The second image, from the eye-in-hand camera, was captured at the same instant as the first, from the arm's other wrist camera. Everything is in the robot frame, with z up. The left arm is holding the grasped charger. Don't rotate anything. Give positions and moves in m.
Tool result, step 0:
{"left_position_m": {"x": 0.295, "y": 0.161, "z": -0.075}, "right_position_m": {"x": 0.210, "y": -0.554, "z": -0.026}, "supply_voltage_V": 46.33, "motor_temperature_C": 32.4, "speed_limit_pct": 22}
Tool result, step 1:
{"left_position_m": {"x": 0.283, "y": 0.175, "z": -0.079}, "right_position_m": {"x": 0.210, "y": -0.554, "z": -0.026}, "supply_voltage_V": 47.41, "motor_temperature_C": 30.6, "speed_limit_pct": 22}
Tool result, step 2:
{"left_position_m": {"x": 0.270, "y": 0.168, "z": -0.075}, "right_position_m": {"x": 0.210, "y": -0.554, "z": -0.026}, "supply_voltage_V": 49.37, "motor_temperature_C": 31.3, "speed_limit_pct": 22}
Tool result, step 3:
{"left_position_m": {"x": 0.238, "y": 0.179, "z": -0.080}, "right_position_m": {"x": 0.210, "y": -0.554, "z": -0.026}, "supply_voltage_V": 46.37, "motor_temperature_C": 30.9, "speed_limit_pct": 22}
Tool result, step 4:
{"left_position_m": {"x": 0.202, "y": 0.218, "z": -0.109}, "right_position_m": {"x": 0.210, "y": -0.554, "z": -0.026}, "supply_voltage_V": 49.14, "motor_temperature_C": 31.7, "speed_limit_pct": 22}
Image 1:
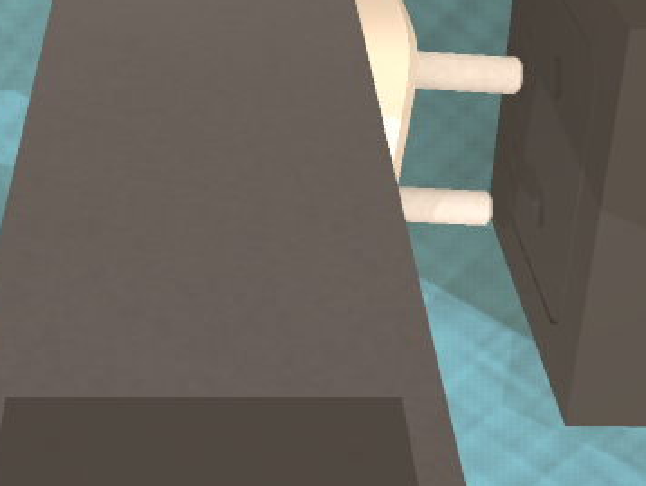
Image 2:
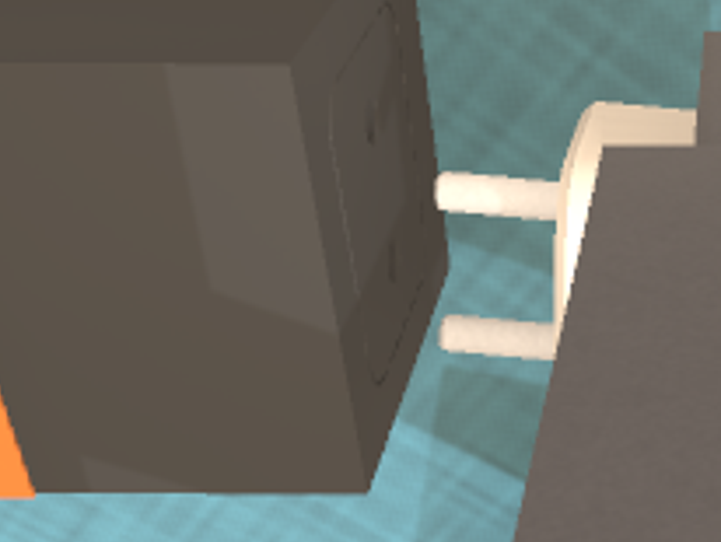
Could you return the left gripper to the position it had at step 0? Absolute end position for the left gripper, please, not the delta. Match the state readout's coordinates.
{"x": 0.295, "y": 0.161, "z": -0.075}
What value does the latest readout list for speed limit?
22%
